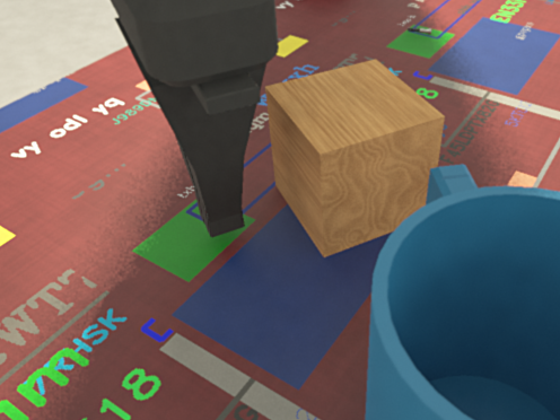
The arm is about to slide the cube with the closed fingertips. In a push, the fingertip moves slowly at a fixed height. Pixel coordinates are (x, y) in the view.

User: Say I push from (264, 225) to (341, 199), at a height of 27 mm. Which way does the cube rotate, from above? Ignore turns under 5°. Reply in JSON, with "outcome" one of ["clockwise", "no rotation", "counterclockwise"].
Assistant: {"outcome": "counterclockwise"}
